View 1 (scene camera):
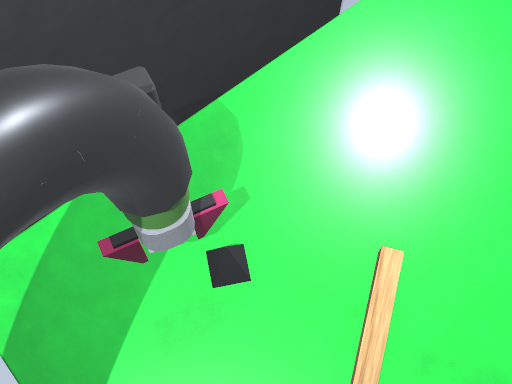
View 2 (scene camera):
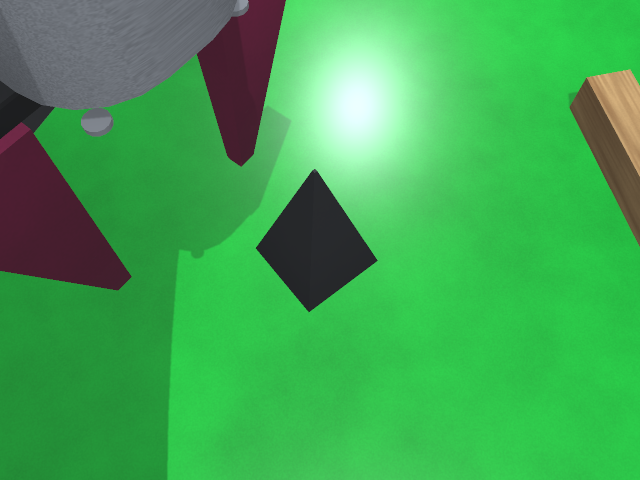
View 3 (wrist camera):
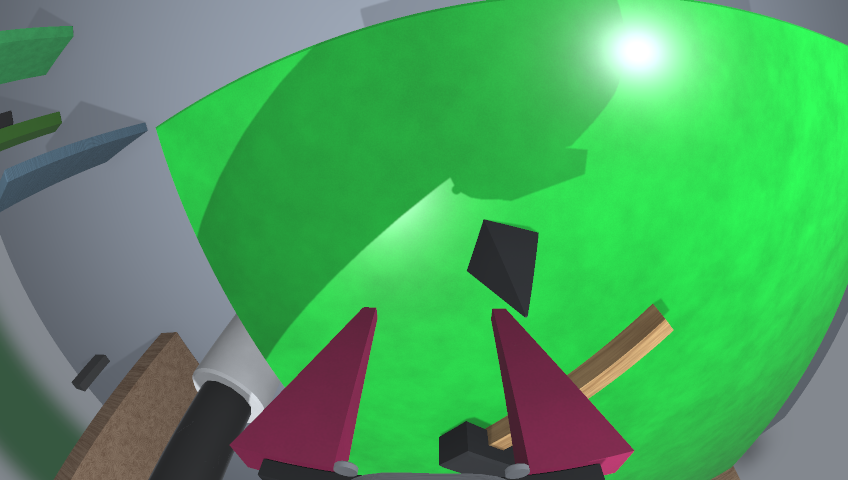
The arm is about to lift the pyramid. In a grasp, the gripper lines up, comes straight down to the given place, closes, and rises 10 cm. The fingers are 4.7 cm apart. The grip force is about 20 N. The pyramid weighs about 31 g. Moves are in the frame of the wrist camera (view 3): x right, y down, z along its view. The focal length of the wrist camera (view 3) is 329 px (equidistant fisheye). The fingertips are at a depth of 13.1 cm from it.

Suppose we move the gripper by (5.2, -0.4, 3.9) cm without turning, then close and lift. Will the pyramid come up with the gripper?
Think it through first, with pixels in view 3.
Open fingertips: (485, 287) and (567, 286)
Their height above the table: 4.5 cm
Way in: clear.
The fingers overlap it by 2.3 cm from their tips.
Width at the pads: 1.5 cm
Once gripped, the pads press on it about 20° from head-on.
Weight: about 31 g
Center of mass: (507, 265), 0.2 cm horizontally from the middle of where it's gripped
The pads can hold that.
Answer: Yes

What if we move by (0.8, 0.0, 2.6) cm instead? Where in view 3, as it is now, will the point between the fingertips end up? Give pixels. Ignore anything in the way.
(449, 301)

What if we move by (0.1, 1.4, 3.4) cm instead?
(433, 325)
